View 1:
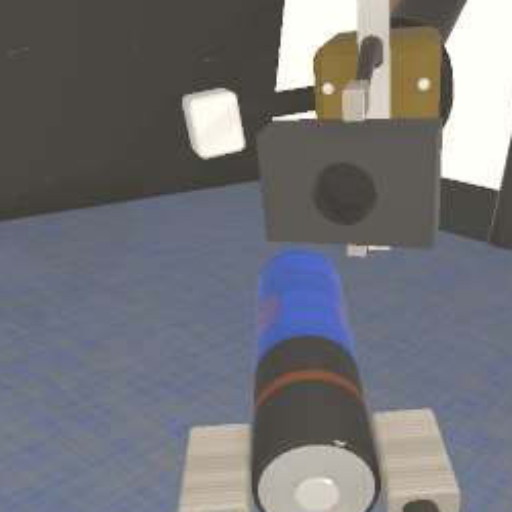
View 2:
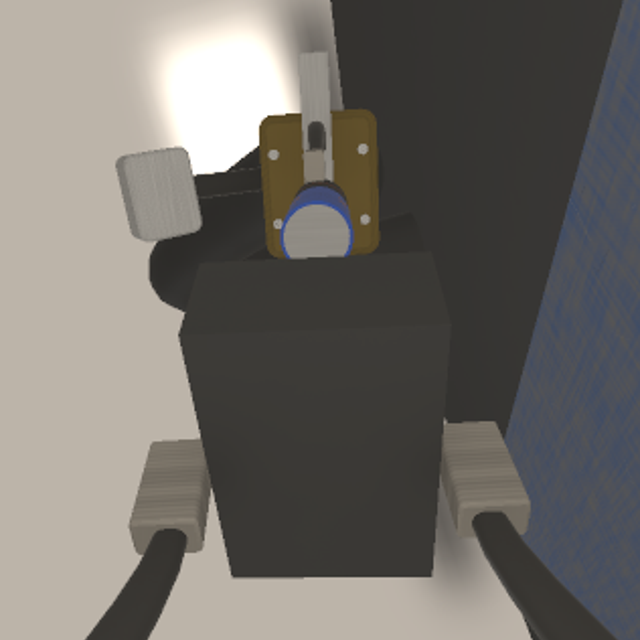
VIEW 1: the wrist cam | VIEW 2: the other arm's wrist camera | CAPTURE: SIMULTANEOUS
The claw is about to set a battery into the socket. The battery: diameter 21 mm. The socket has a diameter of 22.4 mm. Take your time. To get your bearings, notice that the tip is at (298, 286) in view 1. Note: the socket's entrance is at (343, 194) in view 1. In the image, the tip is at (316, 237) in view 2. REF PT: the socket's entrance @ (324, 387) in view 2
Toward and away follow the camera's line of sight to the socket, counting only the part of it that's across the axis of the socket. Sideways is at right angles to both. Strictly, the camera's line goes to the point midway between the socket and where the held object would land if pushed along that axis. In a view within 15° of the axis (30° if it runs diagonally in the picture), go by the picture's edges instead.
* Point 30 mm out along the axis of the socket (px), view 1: (322, 230)
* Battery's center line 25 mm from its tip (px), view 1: (303, 339)
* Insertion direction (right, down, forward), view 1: [0.30, -0.50, 0.81]
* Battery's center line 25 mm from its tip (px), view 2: (318, 224)
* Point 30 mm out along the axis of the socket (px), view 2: (324, 302)
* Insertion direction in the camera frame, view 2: [-0.05, 0.58, -0.82]
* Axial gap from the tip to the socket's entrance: 69 mm
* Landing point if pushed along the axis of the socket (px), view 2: (314, 401)
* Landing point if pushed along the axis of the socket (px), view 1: (354, 188)

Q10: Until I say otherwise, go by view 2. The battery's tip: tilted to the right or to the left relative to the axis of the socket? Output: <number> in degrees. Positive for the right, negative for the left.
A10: -1

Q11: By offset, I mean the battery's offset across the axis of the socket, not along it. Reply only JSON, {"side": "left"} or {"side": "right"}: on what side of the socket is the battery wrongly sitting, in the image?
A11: {"side": "left"}

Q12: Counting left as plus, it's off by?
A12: 2 mm

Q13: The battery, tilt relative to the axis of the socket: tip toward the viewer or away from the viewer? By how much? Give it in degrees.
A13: 18° toward

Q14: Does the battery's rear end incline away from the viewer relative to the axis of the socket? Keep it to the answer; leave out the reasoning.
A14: Yes

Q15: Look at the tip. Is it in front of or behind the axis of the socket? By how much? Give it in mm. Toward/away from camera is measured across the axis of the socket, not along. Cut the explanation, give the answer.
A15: 4 mm behind

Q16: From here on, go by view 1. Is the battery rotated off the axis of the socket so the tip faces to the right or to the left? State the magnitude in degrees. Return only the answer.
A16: 16° left

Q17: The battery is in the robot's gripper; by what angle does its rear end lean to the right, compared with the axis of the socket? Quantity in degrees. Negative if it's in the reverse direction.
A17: 16
